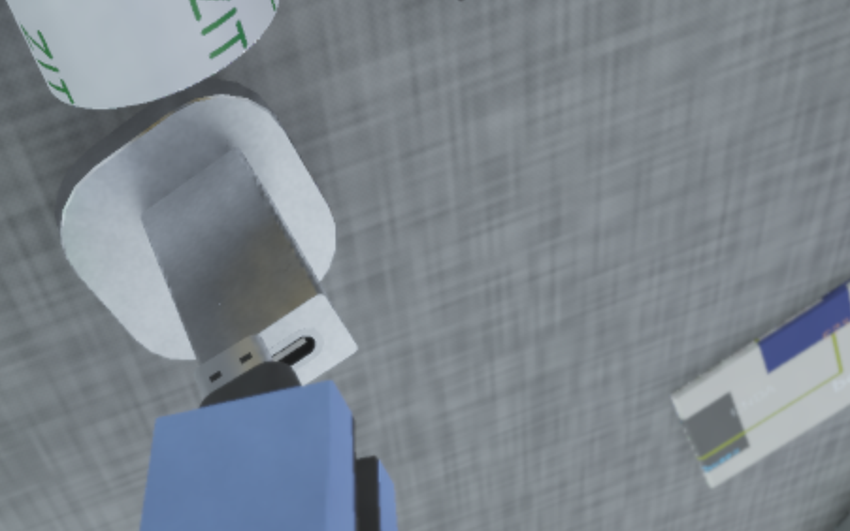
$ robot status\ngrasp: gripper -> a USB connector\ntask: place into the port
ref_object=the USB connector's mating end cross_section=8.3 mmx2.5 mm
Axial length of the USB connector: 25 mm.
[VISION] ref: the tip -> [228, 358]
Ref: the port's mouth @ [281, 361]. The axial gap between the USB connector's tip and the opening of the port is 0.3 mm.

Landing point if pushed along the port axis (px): [227, 356]
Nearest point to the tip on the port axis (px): [281, 362]
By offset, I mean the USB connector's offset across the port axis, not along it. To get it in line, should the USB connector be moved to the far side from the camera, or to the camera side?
To the far side from the camera, 3.7 mm.
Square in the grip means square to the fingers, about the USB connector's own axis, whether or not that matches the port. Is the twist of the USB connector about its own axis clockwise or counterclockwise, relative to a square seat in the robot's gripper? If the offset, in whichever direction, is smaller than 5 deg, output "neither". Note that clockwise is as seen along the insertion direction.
neither
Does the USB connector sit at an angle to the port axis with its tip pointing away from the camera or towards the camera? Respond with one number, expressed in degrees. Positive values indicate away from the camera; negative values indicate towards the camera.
+3
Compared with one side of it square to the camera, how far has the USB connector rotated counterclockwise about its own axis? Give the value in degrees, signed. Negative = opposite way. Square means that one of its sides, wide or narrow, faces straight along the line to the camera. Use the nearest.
+8
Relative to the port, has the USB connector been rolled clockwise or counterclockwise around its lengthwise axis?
Clockwise
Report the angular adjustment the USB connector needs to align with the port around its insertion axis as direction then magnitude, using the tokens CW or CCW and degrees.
CCW 4
